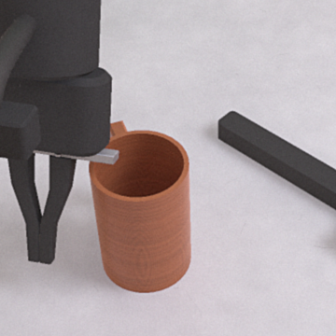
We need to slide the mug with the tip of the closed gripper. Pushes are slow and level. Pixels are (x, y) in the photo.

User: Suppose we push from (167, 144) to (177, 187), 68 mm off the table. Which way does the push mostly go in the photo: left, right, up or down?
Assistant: down

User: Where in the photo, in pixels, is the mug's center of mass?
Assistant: (140, 212)

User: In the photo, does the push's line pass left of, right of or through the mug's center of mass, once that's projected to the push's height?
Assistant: Right of it

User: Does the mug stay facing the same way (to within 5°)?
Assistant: No
